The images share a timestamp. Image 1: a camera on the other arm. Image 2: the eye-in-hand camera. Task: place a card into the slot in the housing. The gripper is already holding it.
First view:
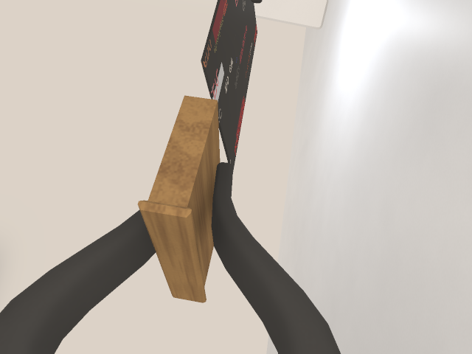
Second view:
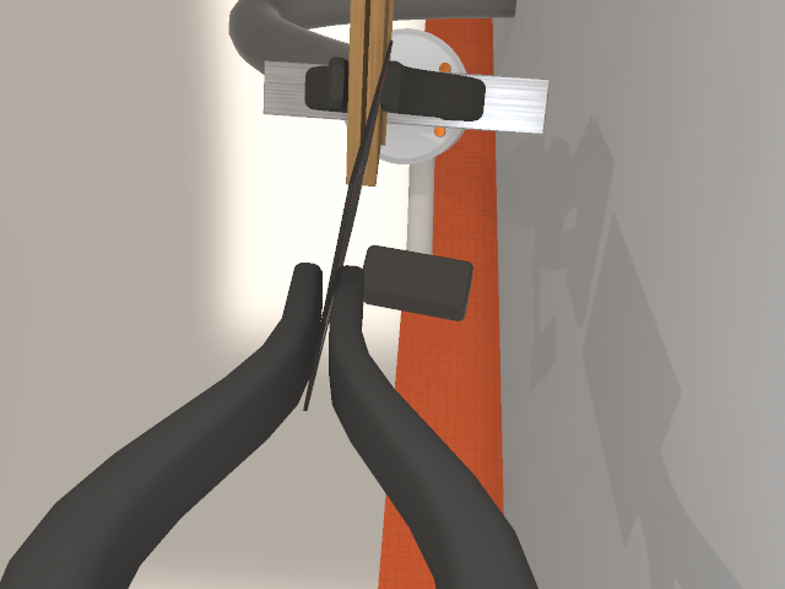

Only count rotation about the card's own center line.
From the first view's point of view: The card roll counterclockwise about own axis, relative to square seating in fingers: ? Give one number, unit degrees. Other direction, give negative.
+9
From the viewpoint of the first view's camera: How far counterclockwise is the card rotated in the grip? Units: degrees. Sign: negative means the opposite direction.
+9
